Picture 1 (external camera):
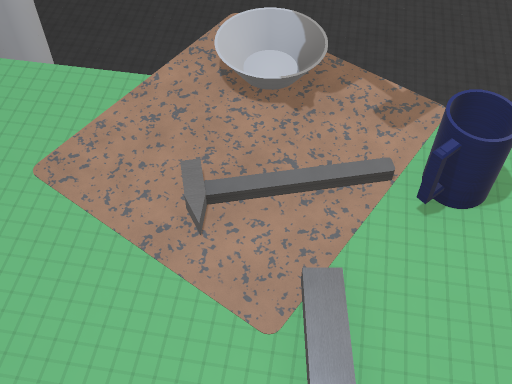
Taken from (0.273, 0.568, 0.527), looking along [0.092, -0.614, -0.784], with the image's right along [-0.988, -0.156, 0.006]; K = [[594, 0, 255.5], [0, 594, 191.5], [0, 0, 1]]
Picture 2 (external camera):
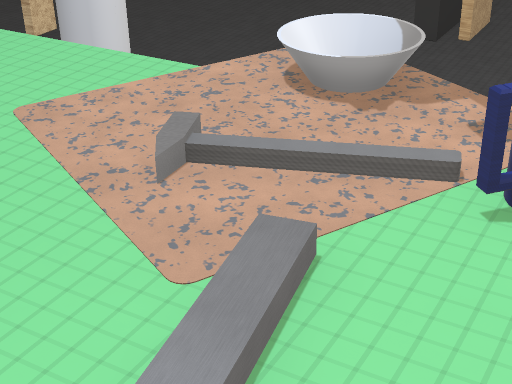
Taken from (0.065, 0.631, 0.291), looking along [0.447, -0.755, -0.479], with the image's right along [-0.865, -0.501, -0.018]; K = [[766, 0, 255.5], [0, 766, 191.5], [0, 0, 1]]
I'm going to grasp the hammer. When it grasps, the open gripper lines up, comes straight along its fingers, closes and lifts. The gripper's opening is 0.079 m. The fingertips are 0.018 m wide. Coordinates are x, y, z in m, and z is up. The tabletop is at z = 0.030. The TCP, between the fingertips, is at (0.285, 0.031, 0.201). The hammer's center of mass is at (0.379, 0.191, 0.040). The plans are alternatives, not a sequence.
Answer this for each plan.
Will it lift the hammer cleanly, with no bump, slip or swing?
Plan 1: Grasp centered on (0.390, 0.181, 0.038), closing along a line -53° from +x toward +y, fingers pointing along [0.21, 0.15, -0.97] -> Yes.
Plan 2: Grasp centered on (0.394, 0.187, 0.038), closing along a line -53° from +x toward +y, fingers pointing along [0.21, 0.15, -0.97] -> Yes.
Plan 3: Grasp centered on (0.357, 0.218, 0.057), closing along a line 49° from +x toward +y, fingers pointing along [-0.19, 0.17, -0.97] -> No.
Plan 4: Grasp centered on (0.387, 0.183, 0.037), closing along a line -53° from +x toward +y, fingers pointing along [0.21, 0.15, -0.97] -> Yes.
